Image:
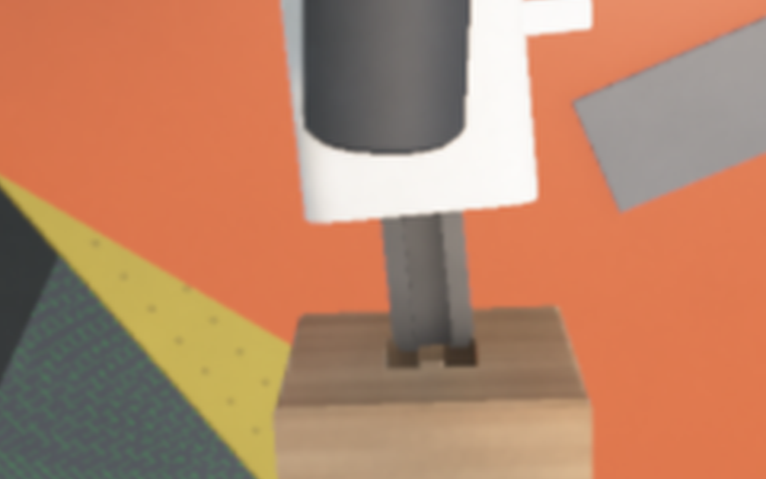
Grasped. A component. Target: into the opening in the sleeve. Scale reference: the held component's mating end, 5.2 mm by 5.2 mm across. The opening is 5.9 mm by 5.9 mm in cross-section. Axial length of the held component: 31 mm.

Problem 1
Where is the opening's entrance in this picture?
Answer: (430, 351)
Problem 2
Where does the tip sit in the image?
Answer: (434, 342)
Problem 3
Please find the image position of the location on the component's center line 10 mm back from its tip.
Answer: (419, 189)
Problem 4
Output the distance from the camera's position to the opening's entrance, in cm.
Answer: 8.8 cm
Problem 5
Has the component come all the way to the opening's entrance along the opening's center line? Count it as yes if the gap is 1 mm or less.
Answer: Yes
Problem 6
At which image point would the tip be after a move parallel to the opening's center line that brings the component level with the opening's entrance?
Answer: (434, 350)
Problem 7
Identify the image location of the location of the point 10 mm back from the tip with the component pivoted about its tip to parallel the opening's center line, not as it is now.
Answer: (429, 192)
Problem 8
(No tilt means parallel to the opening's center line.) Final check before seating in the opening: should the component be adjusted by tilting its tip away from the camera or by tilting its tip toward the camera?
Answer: It should be adjusted by tilting its tip 8° away from the camera.
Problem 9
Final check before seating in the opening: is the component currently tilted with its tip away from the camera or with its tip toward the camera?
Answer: It is tilted with its tip 8° toward the camera.
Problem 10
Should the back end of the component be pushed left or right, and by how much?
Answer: Right, 4°
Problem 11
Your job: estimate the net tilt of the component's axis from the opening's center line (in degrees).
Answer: 9
